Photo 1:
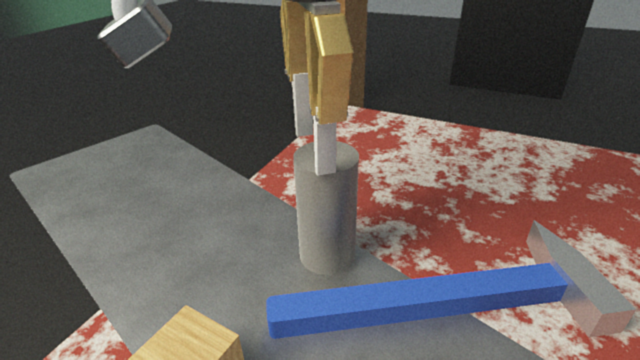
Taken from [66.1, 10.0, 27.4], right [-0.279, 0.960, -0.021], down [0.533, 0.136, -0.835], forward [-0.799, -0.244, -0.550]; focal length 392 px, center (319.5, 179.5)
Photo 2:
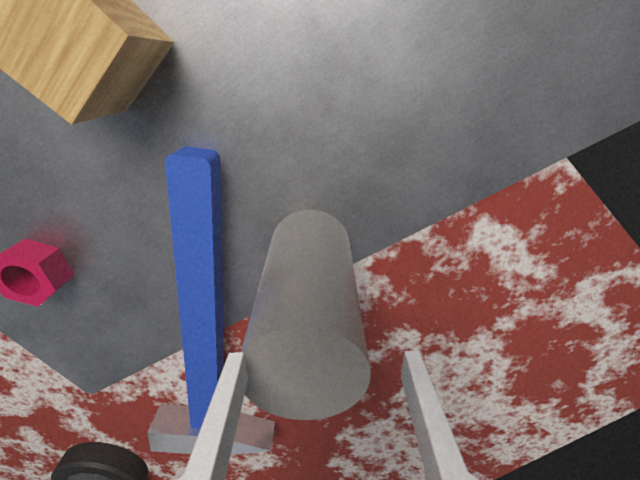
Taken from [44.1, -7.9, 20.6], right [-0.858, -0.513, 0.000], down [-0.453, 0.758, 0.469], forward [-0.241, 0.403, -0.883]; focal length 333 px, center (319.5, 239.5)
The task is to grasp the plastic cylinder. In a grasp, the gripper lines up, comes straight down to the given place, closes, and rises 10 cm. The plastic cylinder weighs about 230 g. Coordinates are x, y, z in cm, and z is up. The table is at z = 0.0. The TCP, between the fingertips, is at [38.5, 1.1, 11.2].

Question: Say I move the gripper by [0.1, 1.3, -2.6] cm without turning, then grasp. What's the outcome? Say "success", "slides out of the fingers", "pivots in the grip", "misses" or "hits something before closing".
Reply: success
